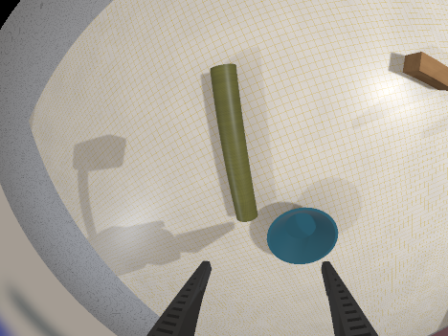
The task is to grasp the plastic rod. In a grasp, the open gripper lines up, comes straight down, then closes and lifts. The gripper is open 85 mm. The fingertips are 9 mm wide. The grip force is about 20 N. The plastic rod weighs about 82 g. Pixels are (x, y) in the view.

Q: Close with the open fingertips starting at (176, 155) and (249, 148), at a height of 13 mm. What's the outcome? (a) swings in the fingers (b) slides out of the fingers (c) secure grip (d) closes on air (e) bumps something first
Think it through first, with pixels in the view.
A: Way in: clear.
The fingers overlap it by 13 mm from their tips.
Width at the pads: 25 mm
Once gripped, the pads press on it about 5° from head-on.
Weight: about 82 g
Center of mass: (234, 146), 4 mm horizontally from the middle of where it's gripped
The pads can hold that.
Answer: c
